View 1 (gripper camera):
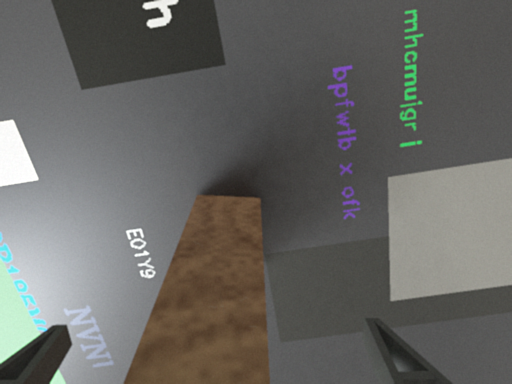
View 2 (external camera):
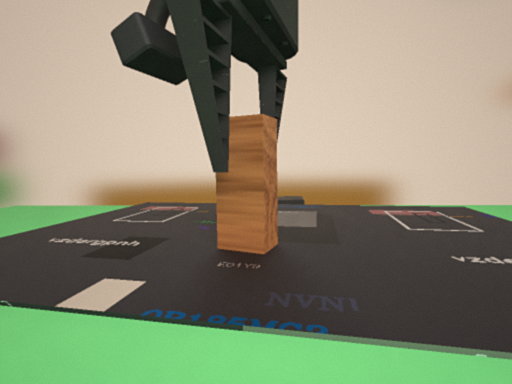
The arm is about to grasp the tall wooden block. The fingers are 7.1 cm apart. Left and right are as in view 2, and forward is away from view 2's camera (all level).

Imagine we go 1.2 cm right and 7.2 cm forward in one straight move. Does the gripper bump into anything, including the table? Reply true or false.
true
